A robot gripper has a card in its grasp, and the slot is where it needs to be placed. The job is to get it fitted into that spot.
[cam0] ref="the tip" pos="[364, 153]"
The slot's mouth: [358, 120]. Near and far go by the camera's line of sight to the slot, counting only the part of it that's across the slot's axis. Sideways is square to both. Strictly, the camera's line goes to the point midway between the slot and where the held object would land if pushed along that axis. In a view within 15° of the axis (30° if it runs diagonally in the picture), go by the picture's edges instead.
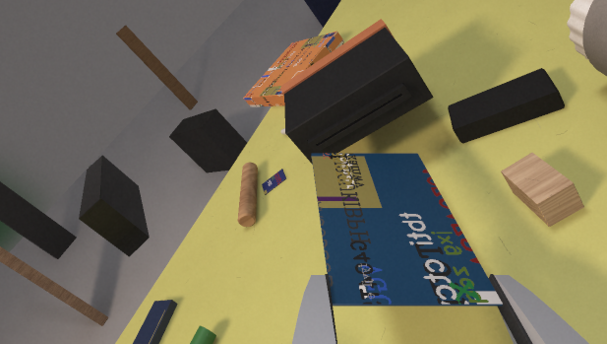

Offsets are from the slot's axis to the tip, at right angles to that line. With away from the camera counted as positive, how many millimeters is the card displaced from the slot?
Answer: 5.5 mm

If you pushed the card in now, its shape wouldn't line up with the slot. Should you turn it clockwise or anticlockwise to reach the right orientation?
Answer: Turn it anticlockwise.

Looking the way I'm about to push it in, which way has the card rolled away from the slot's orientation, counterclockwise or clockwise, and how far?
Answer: Clockwise, 37°.
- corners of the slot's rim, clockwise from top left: [317, 143], [399, 94], [401, 96], [319, 145]
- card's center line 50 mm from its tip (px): [388, 223]
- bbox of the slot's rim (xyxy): [317, 94, 401, 145]
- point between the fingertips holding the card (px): [407, 279]
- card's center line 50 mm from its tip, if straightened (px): [388, 225]
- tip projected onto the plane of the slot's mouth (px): [356, 130]
